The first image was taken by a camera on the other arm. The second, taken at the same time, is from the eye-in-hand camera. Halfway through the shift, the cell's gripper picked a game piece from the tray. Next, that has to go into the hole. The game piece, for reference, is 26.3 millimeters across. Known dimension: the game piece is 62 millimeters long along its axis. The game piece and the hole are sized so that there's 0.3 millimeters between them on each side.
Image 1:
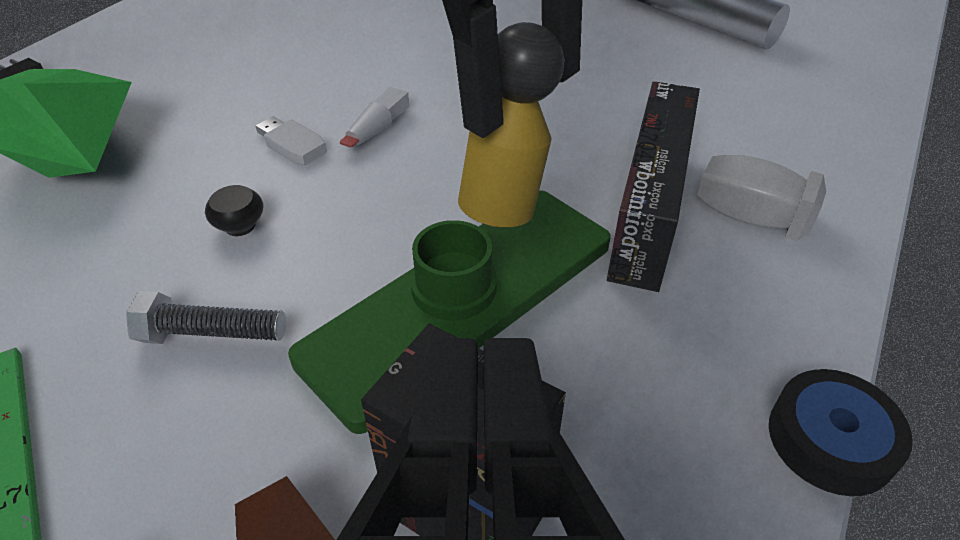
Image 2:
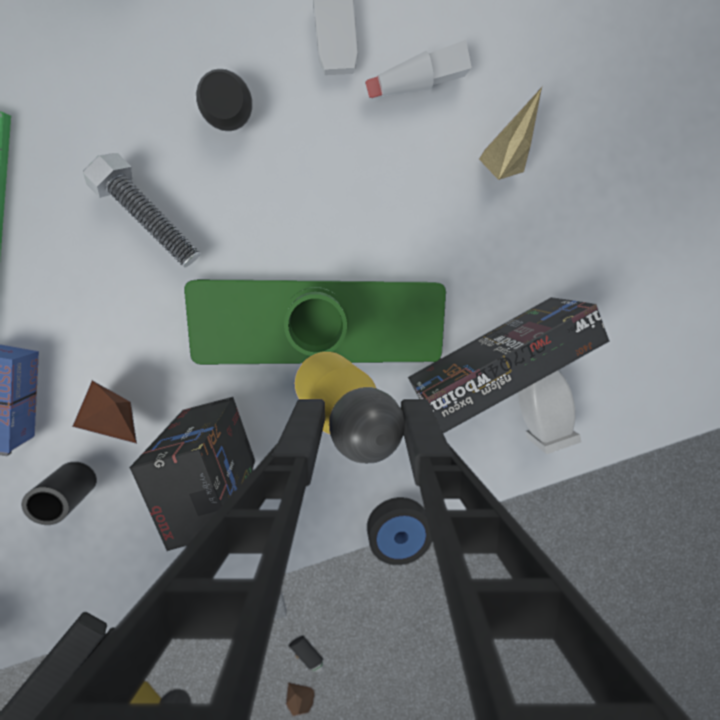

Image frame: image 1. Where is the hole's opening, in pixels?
(452, 246)
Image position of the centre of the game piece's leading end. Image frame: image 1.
(495, 207)
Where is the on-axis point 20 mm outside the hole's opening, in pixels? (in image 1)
(450, 207)
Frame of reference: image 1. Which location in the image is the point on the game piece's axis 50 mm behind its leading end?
(524, 65)
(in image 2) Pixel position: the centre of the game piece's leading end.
(324, 381)
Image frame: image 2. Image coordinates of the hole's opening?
(315, 325)
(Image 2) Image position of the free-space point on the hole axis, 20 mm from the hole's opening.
(315, 332)
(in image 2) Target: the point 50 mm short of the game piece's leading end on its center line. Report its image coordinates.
(366, 424)
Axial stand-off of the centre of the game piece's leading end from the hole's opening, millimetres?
30.0 mm
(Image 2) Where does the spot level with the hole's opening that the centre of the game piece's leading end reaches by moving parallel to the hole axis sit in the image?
(323, 364)
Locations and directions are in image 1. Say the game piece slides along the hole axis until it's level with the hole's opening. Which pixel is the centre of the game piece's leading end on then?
(494, 268)
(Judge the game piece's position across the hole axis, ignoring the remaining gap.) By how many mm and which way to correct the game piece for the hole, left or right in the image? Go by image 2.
3.5 mm left
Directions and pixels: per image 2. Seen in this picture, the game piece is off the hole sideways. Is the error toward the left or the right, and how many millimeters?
Toward the right, 3.5 mm
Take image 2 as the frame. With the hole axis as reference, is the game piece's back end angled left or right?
right
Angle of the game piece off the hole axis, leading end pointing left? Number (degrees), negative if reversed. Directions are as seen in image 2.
13.9
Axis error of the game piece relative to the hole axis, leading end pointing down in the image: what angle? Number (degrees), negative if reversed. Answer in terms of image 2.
0.7
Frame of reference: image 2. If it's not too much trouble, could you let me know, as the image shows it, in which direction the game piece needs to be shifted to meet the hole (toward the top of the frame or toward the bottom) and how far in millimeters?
Toward the top of the frame, 19.5 mm
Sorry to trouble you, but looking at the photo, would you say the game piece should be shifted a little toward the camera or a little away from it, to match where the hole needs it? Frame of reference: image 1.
away
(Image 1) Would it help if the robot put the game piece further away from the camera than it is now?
Yes
